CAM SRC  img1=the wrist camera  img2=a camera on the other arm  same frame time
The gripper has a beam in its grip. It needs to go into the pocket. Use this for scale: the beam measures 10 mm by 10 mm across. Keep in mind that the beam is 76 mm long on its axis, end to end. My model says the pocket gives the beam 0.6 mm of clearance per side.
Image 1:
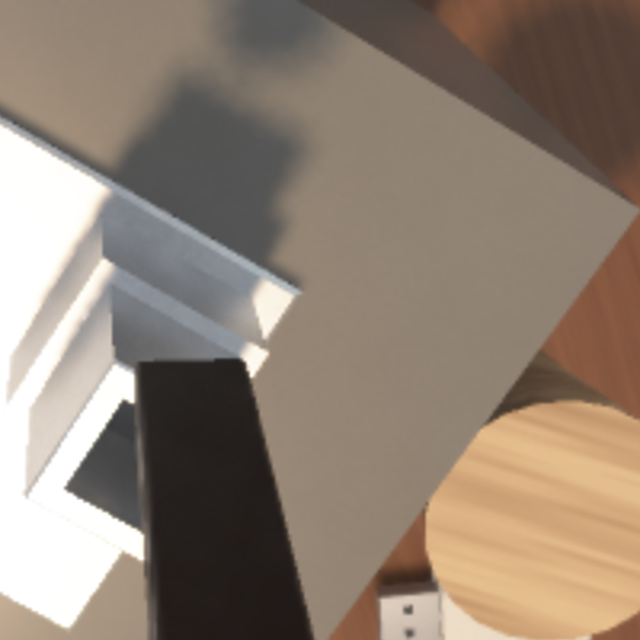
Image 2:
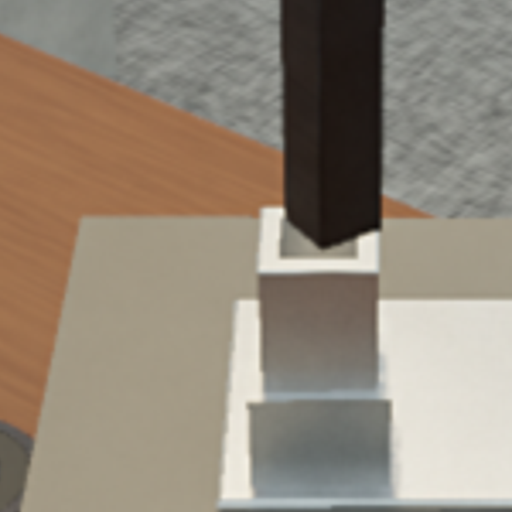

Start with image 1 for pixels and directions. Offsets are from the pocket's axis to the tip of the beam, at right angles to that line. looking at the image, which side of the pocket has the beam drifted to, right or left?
right
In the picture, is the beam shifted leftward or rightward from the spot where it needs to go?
It's shifted rightward.
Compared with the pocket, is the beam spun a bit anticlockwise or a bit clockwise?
anticlockwise
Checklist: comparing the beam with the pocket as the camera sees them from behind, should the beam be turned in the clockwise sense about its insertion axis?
Yes
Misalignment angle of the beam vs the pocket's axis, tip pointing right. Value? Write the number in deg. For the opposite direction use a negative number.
0
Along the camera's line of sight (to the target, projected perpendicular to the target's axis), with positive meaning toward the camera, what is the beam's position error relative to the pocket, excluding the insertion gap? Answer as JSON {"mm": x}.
{"mm": 10.0}
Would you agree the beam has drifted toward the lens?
Yes
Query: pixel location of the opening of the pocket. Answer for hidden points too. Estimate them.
(142, 471)
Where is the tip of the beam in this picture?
(191, 412)
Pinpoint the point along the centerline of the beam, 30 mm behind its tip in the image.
(218, 588)
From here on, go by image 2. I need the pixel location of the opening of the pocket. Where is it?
(319, 237)
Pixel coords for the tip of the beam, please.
(333, 223)
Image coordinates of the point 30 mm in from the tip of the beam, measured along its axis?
(332, 23)
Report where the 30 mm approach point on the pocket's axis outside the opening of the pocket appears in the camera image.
(317, 49)
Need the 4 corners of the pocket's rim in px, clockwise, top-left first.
(280, 216), (359, 216), (359, 260), (277, 259)
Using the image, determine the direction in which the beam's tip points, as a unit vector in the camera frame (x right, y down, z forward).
[-0.05, 0.82, 0.57]
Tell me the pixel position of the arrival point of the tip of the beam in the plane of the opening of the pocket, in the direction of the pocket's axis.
(333, 281)
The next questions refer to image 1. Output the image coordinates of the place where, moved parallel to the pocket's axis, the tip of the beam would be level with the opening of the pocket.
(184, 369)
